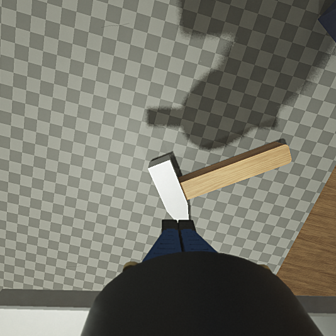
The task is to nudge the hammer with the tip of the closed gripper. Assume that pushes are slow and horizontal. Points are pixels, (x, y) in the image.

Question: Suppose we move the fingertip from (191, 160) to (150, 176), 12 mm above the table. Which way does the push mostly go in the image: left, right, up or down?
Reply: left

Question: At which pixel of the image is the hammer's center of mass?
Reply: (176, 189)

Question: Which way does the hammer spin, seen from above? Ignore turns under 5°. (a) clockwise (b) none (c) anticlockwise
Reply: c
